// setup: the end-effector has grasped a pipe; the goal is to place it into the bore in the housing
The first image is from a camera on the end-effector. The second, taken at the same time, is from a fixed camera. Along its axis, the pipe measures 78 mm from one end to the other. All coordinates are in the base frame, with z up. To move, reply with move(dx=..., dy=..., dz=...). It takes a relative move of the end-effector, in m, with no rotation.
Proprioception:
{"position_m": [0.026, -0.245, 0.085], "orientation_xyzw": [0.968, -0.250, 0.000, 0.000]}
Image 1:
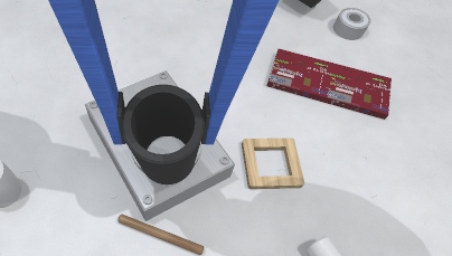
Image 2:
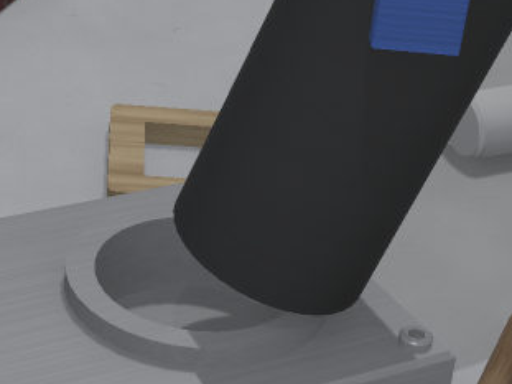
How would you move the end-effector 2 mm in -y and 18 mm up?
move(dx=0.000, dy=-0.002, dz=0.018)
